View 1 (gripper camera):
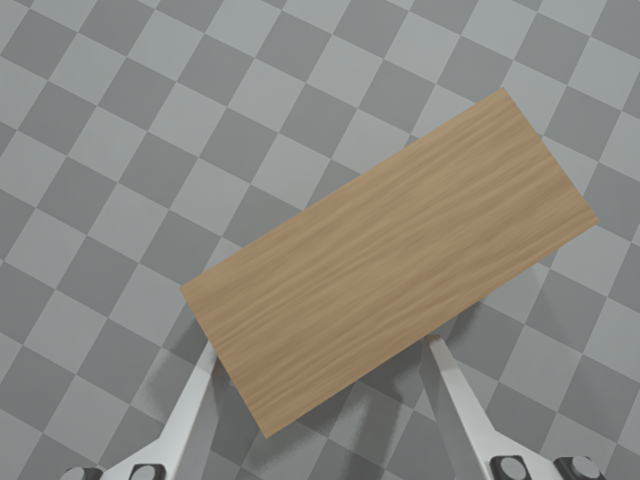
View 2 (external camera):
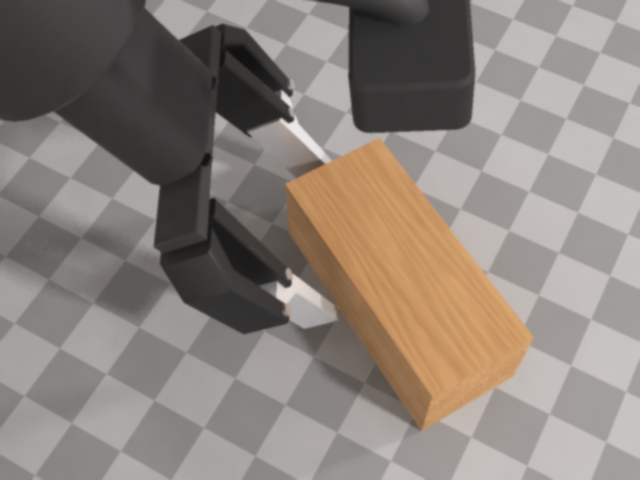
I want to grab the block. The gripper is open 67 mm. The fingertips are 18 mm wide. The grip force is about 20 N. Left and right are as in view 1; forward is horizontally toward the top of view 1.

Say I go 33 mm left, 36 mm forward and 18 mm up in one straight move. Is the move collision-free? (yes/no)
no
